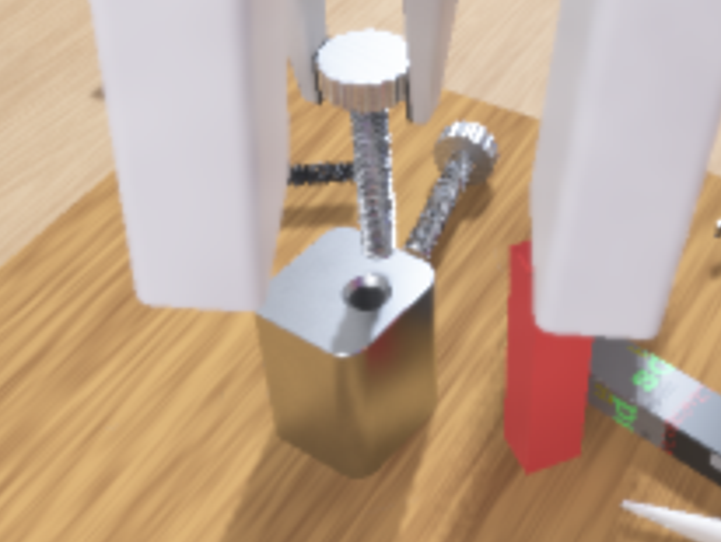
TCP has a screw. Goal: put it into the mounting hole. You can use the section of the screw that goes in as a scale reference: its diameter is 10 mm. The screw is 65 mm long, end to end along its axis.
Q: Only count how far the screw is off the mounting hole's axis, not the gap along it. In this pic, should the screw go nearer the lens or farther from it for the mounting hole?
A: Nearer

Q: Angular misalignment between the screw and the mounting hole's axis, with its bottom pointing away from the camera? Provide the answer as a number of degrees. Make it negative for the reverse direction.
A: 0

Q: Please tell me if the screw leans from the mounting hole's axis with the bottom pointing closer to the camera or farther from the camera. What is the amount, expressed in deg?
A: 0°

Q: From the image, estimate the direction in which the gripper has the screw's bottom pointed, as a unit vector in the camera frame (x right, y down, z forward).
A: [-0.01, 0.69, 0.72]

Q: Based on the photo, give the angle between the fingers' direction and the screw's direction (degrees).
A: 0°

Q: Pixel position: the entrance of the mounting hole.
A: [366, 292]

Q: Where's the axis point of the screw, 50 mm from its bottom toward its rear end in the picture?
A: [368, 104]

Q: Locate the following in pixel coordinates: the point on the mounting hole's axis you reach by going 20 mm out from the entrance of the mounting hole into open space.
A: [362, 240]

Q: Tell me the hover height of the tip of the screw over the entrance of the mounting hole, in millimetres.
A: 7 mm

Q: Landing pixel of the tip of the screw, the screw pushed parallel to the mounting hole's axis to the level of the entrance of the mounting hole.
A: [380, 267]

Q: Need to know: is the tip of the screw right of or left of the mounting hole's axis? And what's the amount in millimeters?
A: Right, 4 mm

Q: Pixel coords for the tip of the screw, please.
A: [378, 249]

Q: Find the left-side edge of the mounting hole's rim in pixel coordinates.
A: [348, 294]
